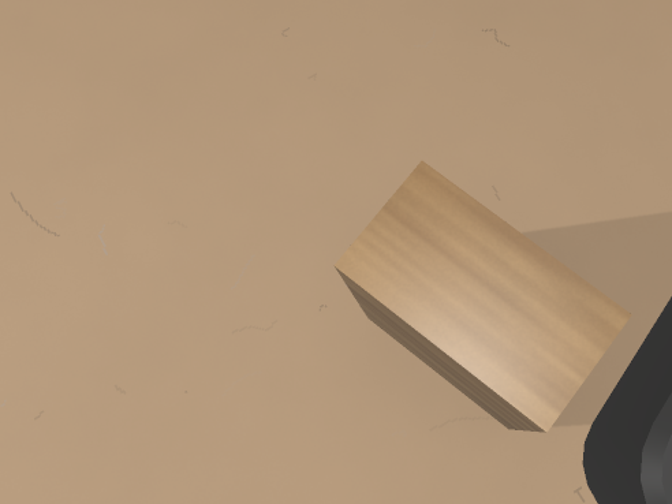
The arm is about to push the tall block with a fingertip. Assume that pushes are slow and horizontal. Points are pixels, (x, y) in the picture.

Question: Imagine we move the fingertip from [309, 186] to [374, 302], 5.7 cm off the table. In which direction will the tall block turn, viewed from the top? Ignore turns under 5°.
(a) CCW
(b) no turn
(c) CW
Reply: a
